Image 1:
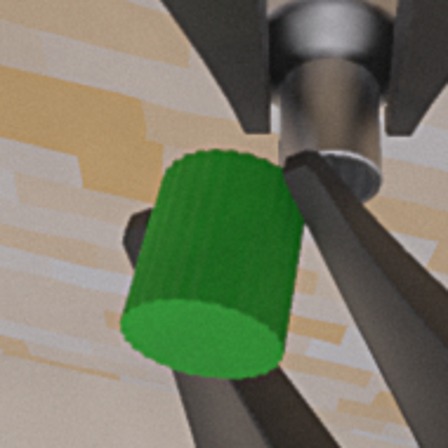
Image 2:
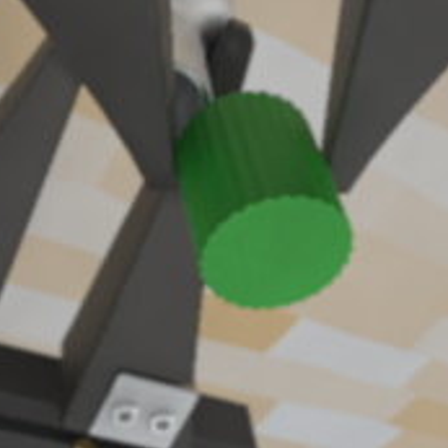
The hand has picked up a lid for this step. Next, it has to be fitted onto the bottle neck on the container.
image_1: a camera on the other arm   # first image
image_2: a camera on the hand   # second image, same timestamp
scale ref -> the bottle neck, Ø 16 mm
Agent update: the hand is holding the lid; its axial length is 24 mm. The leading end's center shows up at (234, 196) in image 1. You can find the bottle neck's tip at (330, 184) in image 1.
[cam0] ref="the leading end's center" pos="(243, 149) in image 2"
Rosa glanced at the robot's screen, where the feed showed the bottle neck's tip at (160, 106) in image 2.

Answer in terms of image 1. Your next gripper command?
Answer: Tilt the lid's back end 7 deg right and 3 deg to the far side, pivoting on its leading end. Move the lid 14 mm right. Then slide it straight on.
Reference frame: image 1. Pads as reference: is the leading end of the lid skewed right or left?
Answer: right
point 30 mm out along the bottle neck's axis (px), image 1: (330, 371)
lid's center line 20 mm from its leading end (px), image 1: (208, 314)
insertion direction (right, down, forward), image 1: [0.00, -0.84, 0.54]
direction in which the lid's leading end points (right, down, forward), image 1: [0.11, -0.80, 0.59]
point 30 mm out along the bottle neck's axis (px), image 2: (172, 222)
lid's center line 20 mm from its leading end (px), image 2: (271, 236)
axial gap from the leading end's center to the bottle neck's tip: 3 mm
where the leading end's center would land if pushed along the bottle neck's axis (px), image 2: (241, 139)
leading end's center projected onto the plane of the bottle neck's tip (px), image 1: (236, 180)
